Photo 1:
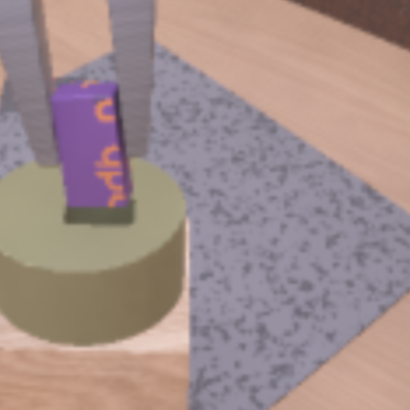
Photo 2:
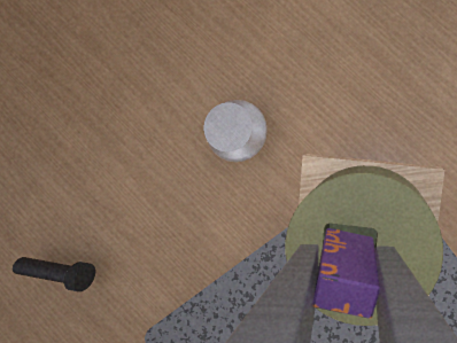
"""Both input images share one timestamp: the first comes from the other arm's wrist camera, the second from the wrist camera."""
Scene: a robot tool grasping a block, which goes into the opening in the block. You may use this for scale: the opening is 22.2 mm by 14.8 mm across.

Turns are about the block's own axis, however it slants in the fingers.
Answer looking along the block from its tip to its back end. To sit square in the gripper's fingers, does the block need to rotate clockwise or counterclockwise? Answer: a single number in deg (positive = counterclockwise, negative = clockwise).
-11
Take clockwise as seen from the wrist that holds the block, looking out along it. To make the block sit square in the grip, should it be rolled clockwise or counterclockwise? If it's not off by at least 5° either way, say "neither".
Counterclockwise
